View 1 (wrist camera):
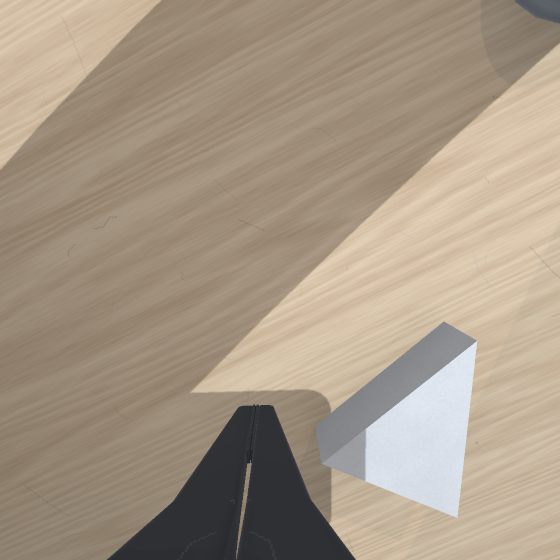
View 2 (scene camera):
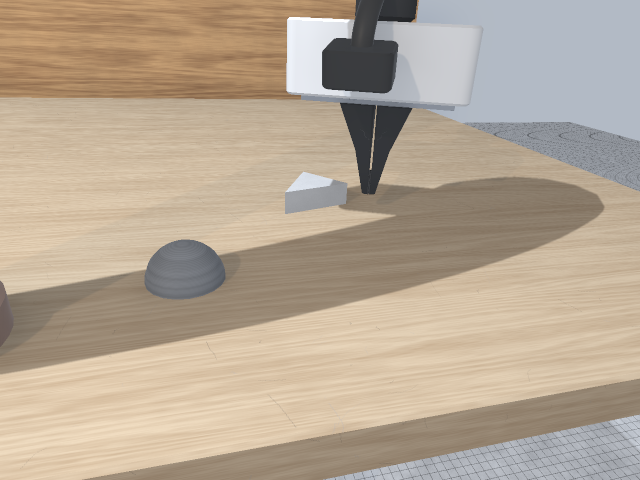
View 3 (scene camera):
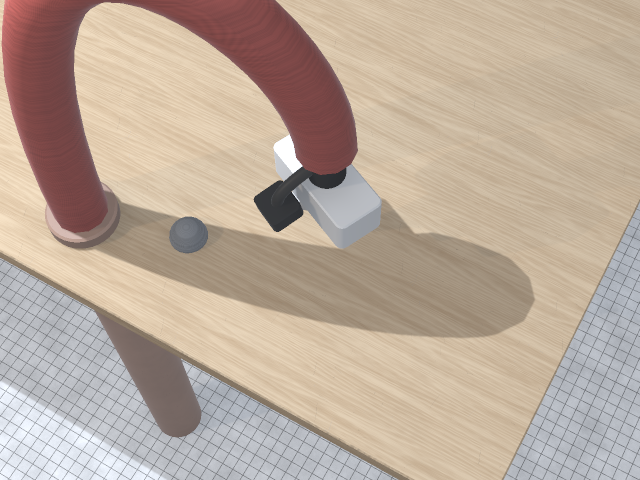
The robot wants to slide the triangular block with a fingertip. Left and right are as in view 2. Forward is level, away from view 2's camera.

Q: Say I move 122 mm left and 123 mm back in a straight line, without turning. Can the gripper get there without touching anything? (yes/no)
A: no
